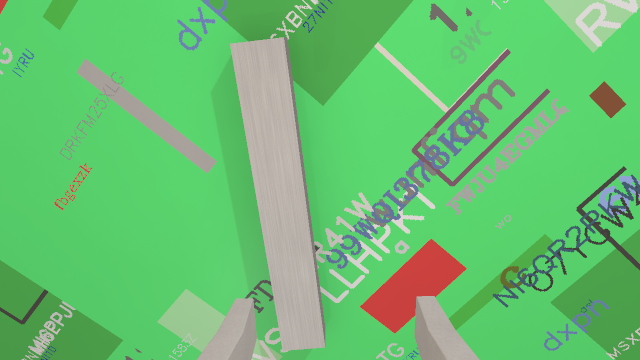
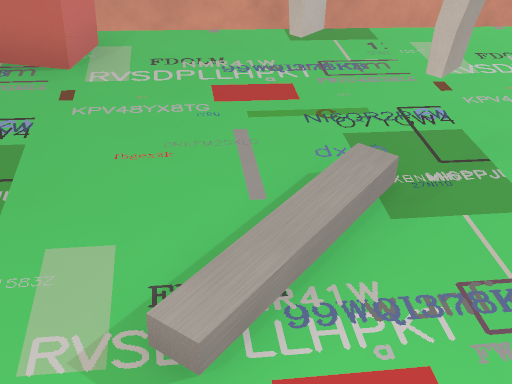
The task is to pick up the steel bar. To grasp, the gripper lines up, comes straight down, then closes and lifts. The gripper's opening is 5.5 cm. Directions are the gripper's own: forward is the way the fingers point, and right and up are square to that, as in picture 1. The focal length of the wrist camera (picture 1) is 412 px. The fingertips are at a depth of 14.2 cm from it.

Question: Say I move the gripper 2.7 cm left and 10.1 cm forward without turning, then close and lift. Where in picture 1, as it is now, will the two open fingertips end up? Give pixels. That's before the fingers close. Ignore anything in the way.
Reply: [238, 210] and [333, 208]

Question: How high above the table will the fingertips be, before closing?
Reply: 1.1 cm

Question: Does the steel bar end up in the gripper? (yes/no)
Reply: yes

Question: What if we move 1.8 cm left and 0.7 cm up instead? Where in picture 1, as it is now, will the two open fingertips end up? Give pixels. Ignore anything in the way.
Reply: [201, 301] and [363, 299]

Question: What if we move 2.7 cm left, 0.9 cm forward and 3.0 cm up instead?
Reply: [174, 231] and [333, 228]
